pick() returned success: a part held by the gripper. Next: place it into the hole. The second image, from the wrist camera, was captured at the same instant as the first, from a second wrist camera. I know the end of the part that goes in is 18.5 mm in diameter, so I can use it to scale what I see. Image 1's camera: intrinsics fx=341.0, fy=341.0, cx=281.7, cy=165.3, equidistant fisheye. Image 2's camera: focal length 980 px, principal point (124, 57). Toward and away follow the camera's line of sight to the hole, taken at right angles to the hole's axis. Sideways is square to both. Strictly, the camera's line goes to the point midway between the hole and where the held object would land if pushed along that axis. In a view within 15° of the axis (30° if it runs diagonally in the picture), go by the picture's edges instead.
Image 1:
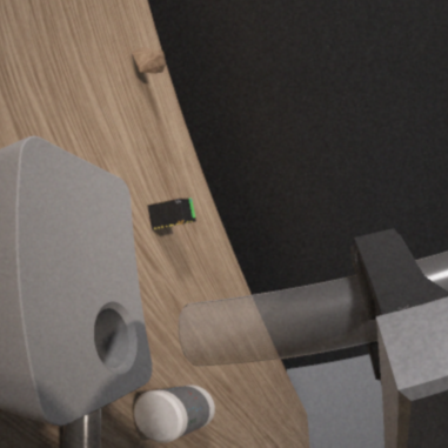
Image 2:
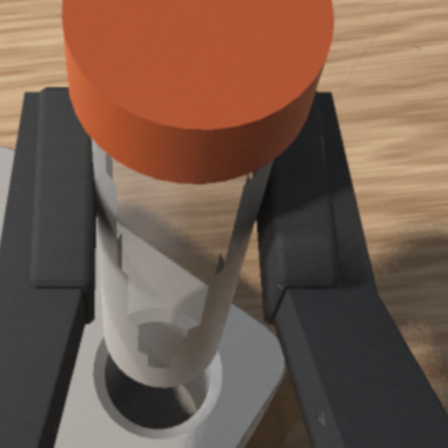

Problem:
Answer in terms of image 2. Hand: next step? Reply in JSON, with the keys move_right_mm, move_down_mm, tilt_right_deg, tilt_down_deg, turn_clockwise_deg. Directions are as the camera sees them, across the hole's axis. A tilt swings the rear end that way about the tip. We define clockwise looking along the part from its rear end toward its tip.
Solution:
{"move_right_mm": 0.0, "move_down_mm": 0.0, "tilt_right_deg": 0, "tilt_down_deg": 0, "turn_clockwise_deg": 0}

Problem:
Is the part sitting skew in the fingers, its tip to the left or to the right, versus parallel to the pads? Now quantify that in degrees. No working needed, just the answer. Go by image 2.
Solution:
0°
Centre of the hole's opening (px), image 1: (117, 337)
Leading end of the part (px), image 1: (191, 334)
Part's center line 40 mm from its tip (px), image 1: (334, 315)
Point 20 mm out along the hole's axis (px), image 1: (172, 336)
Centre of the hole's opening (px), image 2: (157, 371)
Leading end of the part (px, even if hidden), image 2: (162, 329)
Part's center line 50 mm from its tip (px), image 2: (176, 200)
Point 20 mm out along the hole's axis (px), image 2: (161, 339)
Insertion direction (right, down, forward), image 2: [0.00, 0.53, 0.85]
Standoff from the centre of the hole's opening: 25.9 mm
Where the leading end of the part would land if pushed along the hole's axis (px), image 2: (157, 371)
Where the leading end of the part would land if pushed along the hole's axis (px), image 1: (117, 338)
